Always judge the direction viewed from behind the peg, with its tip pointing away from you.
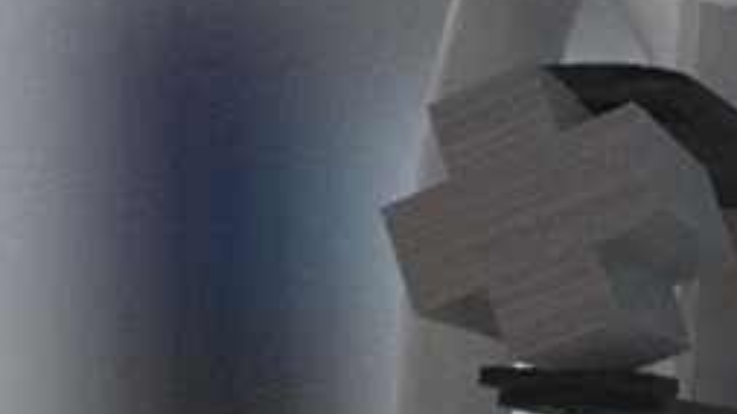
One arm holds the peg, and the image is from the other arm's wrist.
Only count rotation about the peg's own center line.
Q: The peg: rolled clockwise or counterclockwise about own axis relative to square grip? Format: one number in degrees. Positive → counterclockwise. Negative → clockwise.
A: -22.6
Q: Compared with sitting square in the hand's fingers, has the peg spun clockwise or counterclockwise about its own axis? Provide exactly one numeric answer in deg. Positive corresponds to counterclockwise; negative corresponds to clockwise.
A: -22.6
